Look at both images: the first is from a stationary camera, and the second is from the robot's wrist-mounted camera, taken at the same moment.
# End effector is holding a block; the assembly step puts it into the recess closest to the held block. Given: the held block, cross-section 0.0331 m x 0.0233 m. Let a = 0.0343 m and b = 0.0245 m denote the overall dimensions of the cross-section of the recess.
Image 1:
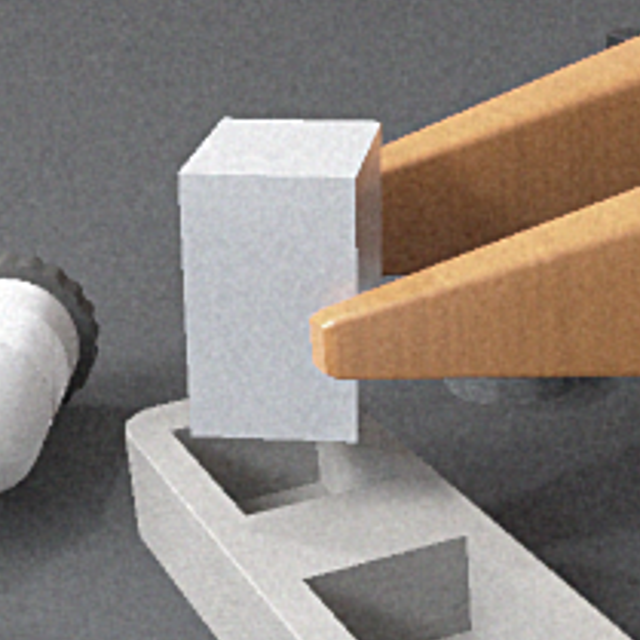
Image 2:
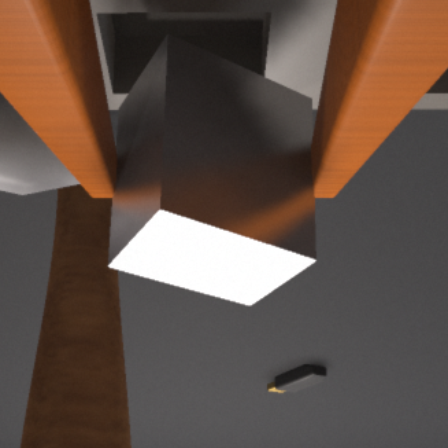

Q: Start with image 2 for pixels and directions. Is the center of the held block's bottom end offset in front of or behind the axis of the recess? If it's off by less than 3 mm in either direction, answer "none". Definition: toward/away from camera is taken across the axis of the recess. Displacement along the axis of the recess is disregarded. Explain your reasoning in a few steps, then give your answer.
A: Image 2: leading end at [214, 103], recess at [185, 56]
Image 1: leading end at [291, 396], recess at [281, 453]
Let g be the gap along the axis, d the offset away from image 2's camera, and s the offset to the right in image 2
s ≈ 6.0 mm
In image 2 it looks 8.7 mm out along the axis: 0.78 g + 0.62 d - 0.01 s = 8.7
In image 1 it looks 2.2 mm across the axis (right is positive): -0.95 d + 0.31 s = 2.2
Solving: g = 11.5 mm, d = -0.4 mm
So: none

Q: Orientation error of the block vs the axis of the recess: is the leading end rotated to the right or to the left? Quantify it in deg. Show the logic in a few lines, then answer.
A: Leading end at [214, 103]
30 mm back along its center line: [211, 231]
If it were straight, that would be at [213, 237]
The difference has a component of 2.7 px to the left
At about 5.06 px/mm, that's 2.7 / 5.06 = 0.5 mm
Its rear end leans asin(0.5 / 30) = 1° that way, so its leading end points to the right
So: right, 1°

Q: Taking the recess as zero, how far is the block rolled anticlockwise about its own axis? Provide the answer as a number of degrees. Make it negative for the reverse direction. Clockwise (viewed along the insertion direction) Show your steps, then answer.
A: Across its leading end, its midline runs from [141, 73] to [279, 130]
Matched to the recess, that would run from [134, 102] to [293, 104]
So it's rolled about 30° clockwise
So: -30

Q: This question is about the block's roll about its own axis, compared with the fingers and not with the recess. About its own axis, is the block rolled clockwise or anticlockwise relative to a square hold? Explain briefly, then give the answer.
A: Across its leading end, its midline runs from [141, 73] to [279, 130]
Square in the fingers, that would run from [134, 102] to [293, 104]
So it's rolled about 30° clockwise
So: clockwise

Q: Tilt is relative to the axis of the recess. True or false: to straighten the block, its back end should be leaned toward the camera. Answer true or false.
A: false

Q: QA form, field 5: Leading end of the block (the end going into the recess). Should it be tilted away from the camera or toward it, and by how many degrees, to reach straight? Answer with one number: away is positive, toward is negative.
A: -4°
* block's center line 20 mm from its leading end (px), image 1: [288, 264]
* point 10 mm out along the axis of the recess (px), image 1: [275, 392]
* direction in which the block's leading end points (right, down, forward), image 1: [0.00, 0.91, 0.42]
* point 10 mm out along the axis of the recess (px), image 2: [185, 98]
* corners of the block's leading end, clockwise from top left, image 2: [168, 33], [312, 98], [250, 159], [118, 108]
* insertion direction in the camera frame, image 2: [0.00, -0.98, 0.22]
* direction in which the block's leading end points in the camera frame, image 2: [0.02, -0.96, 0.29]
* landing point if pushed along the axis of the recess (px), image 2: [214, 55]
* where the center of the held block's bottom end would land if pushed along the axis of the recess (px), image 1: [297, 467]

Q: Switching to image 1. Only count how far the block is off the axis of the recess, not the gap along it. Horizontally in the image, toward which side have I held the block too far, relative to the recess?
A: The right.

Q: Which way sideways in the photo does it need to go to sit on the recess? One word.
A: left
